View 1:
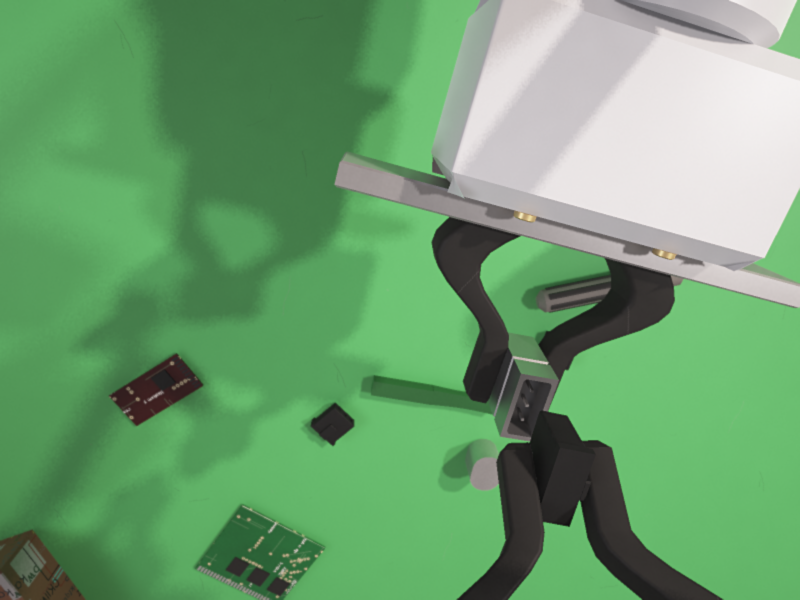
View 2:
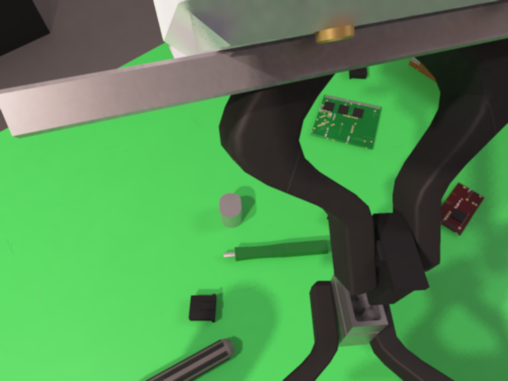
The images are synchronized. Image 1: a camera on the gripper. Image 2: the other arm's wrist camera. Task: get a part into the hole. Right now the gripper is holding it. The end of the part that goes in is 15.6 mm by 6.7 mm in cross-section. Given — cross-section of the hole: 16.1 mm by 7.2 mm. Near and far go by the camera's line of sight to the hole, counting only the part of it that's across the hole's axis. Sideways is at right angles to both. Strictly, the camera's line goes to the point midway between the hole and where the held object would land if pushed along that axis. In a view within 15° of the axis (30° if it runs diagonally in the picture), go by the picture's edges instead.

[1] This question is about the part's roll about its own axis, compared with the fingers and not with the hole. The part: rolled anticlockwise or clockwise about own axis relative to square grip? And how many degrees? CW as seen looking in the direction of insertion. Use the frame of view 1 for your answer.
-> Clockwise, 14°

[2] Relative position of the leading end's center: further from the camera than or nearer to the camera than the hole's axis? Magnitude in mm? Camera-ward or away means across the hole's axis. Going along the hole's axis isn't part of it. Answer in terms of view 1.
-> 0 mm

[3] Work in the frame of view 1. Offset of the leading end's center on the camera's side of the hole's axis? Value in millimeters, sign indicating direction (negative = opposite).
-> 0

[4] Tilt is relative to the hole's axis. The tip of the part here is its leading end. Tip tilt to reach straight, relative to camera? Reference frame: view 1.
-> 5° toward the camera.

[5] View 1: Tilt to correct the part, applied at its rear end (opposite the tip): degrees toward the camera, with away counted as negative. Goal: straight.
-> -5°

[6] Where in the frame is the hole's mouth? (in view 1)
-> (528, 409)

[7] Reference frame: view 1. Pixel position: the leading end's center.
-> (544, 442)

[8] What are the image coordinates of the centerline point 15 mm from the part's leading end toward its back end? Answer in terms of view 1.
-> (562, 482)

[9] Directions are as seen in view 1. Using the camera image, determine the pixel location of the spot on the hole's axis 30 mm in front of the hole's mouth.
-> (566, 492)

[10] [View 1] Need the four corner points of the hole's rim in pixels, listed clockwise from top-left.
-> (524, 378), (552, 383), (533, 437), (506, 433)

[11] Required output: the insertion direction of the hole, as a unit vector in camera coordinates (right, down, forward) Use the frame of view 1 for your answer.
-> [-0.03, -0.37, 0.93]

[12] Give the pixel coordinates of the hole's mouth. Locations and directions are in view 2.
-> (361, 292)

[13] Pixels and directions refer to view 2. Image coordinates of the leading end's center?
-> (374, 273)

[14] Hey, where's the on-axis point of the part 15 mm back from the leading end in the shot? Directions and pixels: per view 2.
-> (396, 251)

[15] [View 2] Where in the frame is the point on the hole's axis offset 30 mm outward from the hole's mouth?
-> (393, 243)

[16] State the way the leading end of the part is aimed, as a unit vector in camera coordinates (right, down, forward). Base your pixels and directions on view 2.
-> [-0.04, 0.52, 0.85]

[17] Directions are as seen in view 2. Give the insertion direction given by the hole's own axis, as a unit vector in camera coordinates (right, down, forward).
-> [0.02, 0.58, 0.81]

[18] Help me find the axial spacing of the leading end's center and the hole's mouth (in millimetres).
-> 14 mm

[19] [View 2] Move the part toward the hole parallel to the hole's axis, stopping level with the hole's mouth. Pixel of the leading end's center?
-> (361, 292)

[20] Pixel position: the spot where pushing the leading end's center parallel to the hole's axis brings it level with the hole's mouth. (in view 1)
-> (529, 408)
